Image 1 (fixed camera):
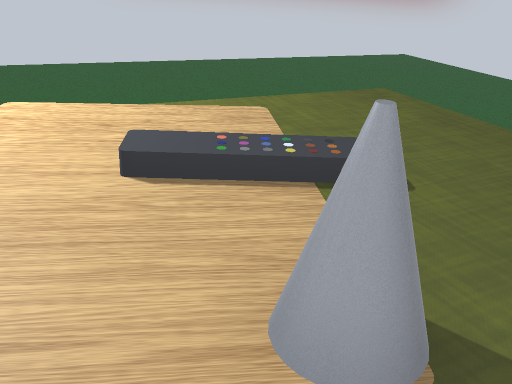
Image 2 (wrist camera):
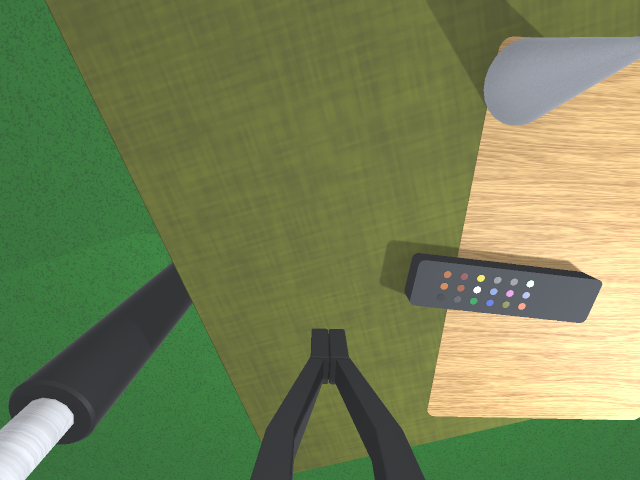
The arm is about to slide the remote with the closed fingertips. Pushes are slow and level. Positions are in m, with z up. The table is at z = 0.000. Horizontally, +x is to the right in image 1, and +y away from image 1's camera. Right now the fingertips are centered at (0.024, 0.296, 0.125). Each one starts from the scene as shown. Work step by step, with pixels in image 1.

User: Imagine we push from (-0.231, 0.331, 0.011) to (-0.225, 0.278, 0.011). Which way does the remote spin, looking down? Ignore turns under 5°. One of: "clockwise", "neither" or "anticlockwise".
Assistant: Center of mass: (249, 155)
Path: (148, 131) to (143, 154)
Looking along the push, its line passes 0.074 m right of the center of mass.
Pushing on the right turns it counterclockwise.
Answer: anticlockwise

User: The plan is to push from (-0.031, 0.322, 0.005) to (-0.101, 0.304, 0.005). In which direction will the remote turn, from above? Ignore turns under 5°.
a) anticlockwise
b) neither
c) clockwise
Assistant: Center of mass: (249, 155)
Path: (401, 155) to (315, 158)
Looking along the push, its line passes 0.001 m right of the center of mass.
That leaves almost no lever to turn it.
Answer: b

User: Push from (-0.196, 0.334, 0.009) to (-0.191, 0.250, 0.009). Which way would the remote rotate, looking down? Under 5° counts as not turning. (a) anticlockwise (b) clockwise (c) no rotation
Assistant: Center of mass: (249, 155)
Path: (193, 134) to (186, 174)
Looking along the push, its line passes 0.042 m right of the center of mass.
Pushing on the right turns it counterclockwise.
Answer: a
